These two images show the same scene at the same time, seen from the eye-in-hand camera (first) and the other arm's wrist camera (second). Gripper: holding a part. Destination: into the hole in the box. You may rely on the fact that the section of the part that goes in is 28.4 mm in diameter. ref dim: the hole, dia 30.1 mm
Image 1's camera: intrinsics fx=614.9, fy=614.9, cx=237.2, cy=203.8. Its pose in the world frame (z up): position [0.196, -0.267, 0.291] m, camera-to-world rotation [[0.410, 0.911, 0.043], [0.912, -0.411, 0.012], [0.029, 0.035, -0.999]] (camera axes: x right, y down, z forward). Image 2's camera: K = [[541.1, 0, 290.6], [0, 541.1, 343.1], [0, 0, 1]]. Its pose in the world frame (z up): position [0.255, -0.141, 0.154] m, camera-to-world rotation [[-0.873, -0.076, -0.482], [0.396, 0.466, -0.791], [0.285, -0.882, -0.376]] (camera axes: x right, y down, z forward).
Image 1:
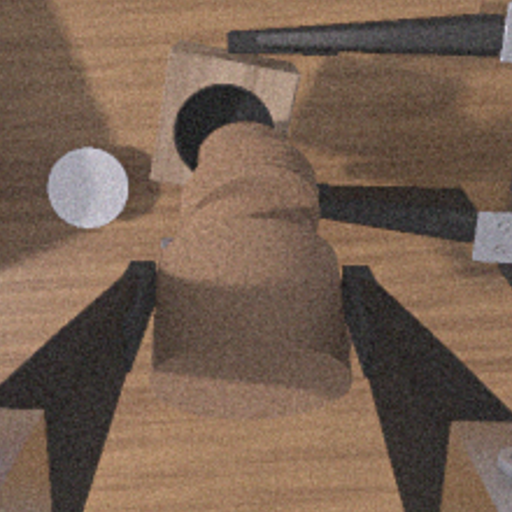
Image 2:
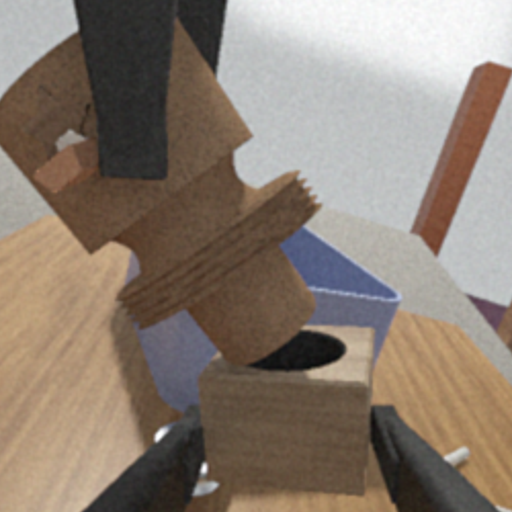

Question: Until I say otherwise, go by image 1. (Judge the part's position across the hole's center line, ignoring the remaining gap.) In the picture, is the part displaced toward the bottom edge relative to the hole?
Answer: Yes
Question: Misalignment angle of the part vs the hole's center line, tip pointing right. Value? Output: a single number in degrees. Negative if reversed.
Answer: -0.9
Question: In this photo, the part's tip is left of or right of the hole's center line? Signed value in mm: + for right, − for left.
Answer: 6.7
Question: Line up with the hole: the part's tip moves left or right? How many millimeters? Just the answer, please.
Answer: Left, 6.7 mm
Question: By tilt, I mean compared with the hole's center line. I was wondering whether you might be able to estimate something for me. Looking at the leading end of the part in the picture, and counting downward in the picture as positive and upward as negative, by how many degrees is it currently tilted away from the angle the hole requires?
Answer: -32.6°
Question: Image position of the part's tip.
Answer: [245, 153]
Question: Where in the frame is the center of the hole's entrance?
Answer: [223, 134]
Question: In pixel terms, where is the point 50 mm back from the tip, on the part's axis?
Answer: [248, 298]
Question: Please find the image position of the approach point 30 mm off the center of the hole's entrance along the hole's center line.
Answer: [220, 160]
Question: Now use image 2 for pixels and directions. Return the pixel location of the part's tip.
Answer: [272, 332]
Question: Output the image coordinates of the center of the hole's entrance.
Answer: [289, 348]
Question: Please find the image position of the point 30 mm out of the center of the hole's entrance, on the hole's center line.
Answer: [286, 240]
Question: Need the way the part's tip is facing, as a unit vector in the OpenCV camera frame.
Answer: [0.56, 0.76, 0.32]
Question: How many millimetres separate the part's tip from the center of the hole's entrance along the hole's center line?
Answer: 7.4 mm
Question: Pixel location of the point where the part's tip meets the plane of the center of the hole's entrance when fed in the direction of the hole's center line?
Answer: [273, 358]
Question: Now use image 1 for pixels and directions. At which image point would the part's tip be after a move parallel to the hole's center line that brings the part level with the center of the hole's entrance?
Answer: [245, 147]
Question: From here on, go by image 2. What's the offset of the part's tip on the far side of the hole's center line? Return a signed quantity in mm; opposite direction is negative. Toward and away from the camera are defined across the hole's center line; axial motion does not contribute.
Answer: -6.6
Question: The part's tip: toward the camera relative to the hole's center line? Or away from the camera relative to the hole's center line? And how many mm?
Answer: Toward, 6.6 mm
